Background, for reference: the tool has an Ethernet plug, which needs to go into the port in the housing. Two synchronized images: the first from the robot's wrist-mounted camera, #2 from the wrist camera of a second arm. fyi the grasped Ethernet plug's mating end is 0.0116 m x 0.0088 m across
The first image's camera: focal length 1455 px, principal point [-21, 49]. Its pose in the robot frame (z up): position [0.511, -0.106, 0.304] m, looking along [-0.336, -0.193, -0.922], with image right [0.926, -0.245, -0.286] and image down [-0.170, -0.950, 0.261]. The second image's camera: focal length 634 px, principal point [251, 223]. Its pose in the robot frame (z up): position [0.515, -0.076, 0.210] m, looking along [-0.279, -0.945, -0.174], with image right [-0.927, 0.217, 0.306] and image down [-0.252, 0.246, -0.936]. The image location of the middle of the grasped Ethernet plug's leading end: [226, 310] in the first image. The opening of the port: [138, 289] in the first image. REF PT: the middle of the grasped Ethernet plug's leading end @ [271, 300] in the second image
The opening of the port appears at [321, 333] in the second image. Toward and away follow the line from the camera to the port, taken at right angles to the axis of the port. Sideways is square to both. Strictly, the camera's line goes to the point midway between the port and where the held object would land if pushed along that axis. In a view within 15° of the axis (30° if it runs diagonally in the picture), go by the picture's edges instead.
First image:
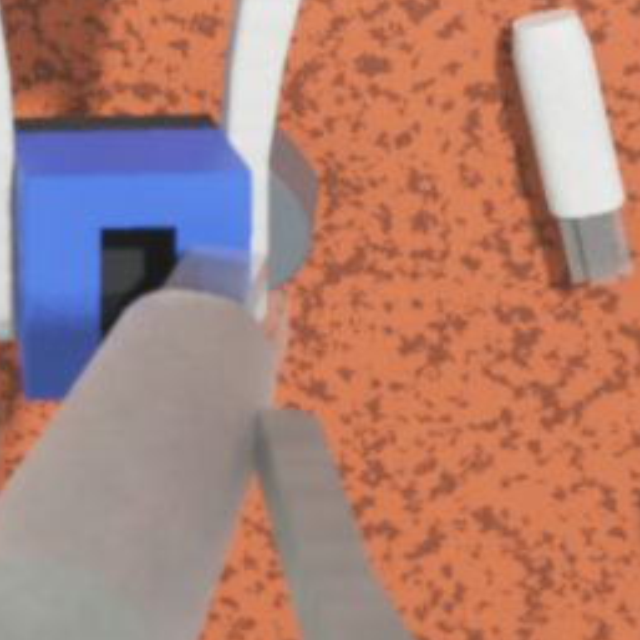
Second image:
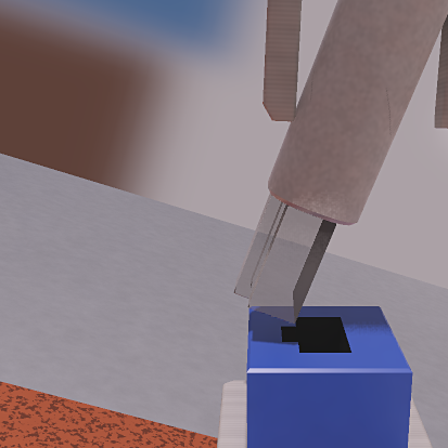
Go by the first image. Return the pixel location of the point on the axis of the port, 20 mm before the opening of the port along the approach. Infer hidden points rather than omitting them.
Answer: [171, 381]
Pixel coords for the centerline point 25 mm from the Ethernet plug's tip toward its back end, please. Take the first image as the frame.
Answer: [166, 429]
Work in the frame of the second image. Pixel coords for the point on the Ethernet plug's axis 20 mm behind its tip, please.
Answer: [324, 169]
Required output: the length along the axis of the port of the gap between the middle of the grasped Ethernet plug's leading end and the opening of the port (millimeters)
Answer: 5 mm
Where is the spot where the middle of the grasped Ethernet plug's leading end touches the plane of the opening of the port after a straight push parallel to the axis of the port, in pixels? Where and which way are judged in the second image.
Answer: [270, 333]
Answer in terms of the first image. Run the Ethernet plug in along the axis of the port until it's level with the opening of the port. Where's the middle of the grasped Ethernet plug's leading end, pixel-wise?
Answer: [216, 290]
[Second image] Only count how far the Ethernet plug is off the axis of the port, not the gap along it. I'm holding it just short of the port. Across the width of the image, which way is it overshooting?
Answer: To the left.
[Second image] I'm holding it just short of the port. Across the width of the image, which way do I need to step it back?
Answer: To the right.
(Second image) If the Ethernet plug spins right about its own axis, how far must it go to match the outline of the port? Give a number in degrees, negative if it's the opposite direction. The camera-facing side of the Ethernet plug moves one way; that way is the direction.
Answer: +2
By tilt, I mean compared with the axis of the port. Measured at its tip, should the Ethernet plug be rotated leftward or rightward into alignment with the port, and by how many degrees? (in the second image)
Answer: Rightward, 21°
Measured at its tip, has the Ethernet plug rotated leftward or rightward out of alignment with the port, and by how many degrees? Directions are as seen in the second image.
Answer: Leftward, 21°
